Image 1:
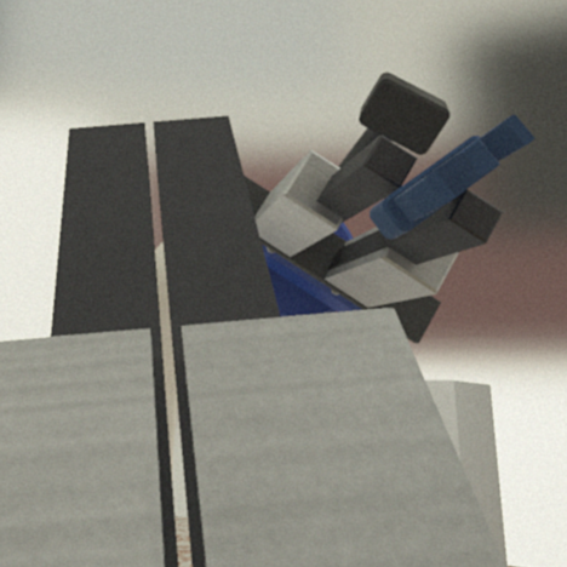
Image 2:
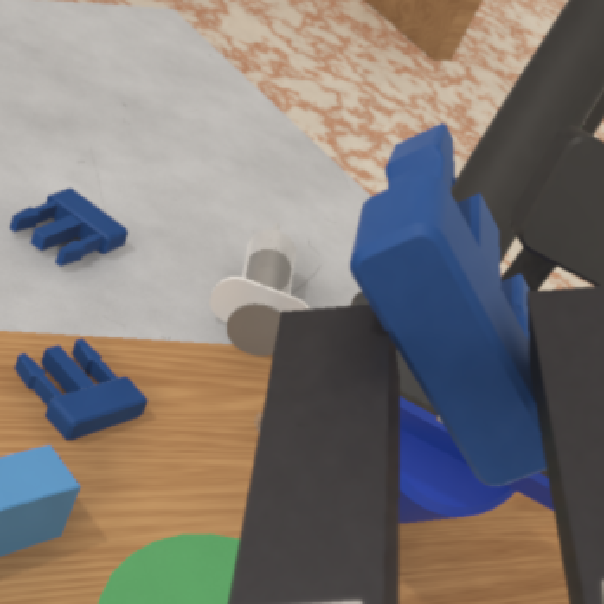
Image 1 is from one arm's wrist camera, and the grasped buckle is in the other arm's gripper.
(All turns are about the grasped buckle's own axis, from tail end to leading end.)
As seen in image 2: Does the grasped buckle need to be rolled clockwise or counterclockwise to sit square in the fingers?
clockwise

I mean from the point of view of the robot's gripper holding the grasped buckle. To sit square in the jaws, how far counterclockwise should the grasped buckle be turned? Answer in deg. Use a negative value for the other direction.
-21.9
